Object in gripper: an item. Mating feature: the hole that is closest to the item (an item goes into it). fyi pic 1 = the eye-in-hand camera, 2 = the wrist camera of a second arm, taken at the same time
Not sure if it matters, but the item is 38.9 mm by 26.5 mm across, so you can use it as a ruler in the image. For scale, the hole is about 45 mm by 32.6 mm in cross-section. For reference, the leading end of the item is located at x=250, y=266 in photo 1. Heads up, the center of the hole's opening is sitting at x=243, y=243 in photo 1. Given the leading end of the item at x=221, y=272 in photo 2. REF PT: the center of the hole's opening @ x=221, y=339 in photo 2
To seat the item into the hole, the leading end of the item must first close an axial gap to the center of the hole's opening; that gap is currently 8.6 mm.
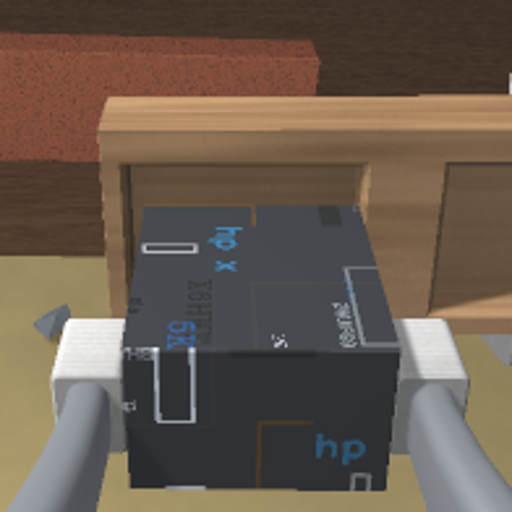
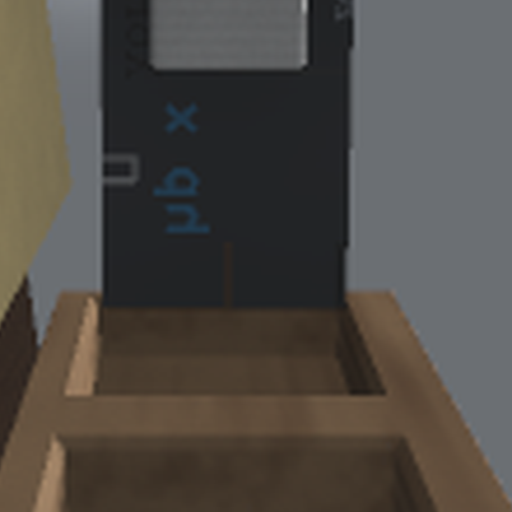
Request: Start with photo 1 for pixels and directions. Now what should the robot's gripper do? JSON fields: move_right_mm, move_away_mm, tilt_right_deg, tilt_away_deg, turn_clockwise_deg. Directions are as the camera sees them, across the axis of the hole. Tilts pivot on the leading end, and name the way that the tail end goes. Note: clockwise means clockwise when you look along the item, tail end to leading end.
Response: {"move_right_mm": -1.1, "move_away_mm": -0.2, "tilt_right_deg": 0, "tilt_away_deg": 0, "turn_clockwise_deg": 0}
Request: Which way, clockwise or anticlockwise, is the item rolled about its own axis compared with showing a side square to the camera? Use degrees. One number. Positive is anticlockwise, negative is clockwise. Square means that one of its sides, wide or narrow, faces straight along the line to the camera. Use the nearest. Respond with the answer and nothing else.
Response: -3.3
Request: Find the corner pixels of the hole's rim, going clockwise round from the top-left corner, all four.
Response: x=125, y=168, x=364, y=168, x=353, y=312, x=133, y=311
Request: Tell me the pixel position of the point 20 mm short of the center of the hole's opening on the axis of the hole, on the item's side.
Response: x=246, y=300
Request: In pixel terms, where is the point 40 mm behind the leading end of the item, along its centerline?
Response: x=258, y=410
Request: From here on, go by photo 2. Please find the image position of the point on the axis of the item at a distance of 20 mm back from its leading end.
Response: x=222, y=107
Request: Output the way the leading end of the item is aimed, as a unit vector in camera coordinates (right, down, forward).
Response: [0.00, 0.98, 0.21]
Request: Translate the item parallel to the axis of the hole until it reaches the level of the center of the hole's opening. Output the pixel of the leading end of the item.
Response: x=220, y=341
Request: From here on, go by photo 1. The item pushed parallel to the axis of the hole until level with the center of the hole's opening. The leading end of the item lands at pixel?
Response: x=249, y=243
